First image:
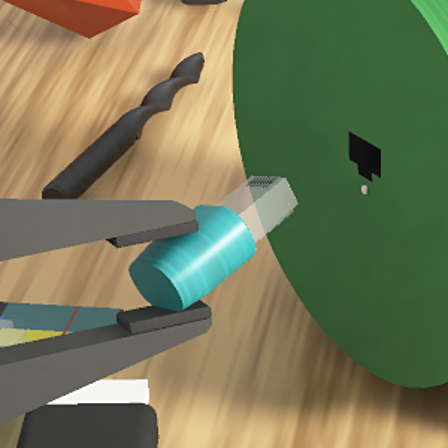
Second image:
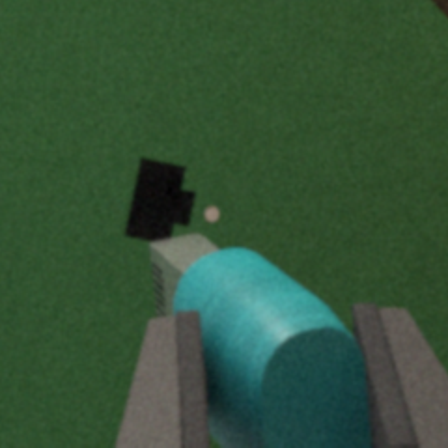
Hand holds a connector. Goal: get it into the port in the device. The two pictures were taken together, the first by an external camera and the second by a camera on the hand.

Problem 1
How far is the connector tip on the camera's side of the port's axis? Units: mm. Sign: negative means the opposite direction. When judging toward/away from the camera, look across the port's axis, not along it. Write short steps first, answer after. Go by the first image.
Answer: The first image: tip at (275, 189), port at (364, 154)
The second image: tip at (178, 285), port at (155, 201)
Let g be the gap along the axis, d the offset away from the first image's camera, and s the offset downward in the first image
s ≈ 1.1 mm
In the first image it looks 19.9 mm out along the axis: 0.86 g + 0.51 d = 19.9
In the second image it looks 10.0 mm out along the axis: 0.41 g + 0.9 d - 0.15 s = 10.0
Solving: g = 22.5 mm, d = 1.0 mm
=> -1.0
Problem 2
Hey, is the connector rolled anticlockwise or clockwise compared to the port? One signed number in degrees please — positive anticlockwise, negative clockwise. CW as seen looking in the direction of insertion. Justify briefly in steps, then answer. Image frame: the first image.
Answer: Across its tip, its midline runs from (266, 171) to (284, 206)
Matched to the port, that would run from (270, 172) to (280, 205)
So it's rolled about 17° anticlockwise
=> 17
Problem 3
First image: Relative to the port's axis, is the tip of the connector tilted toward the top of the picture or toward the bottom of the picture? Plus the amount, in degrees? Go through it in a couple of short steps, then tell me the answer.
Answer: Tip at (275, 189)
30 mm back along its center line: (175, 271)
If it were straight, that would be at (151, 229)
The difference has a component of 46.8 px toward the bottom of the picture
At about 4.9 px/mm, that's 46.8 / 4.9 = 9.6 mm
Its tail end leans asin(9.6 / 30) = 19° that way, so its tip points toward the top of the picture
=> up, 19°
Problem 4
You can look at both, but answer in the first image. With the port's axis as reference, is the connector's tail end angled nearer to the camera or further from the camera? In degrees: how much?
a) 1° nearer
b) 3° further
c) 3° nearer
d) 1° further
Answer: c
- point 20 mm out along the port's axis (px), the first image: (286, 179)
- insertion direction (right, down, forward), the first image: [0.87, -0.28, 0.39]
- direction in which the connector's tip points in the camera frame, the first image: [0.71, -0.57, 0.41]
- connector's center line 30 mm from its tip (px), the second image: (289, 391)
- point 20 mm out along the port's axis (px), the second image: (165, 270)
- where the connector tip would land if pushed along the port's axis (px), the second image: (164, 205)
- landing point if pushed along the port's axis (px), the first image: (363, 160)
